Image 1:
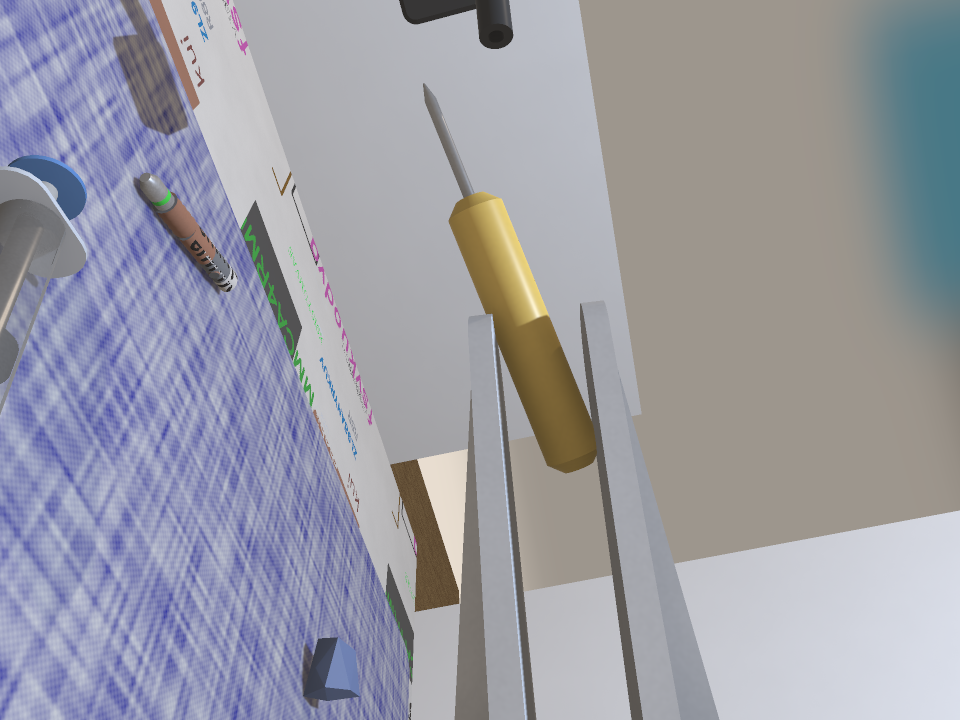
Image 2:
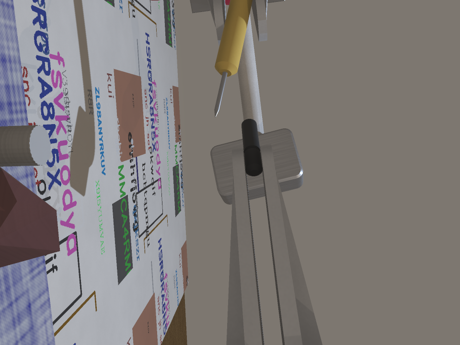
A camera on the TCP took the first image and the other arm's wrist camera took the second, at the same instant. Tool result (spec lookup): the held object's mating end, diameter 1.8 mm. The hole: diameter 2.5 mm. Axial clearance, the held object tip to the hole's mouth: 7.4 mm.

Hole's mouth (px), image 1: (496, 36)
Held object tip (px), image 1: (423, 83)
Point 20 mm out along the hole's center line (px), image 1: (507, 141)
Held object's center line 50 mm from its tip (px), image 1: (548, 390)
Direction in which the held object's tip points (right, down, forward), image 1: [-0.37, -0.93, 0.01]
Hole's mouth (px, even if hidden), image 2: (249, 125)
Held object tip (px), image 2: (215, 117)
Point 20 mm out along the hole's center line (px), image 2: (245, 93)
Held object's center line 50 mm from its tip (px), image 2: (240, 6)
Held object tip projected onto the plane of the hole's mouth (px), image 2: (215, 129)
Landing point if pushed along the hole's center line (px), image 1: (421, 45)

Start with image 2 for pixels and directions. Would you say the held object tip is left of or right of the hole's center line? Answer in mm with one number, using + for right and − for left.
-11.6

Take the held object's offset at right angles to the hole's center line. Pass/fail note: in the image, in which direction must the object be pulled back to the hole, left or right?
Right

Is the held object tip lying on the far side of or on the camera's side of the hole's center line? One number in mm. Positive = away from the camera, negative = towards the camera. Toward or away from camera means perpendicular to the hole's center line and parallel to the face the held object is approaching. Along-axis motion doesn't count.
1.0

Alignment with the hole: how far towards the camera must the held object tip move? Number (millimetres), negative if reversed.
1.0

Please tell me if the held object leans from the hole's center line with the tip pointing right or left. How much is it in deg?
Left, 14 degrees

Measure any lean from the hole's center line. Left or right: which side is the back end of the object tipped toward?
Right

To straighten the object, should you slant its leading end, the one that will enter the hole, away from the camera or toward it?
toward

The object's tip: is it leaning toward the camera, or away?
away
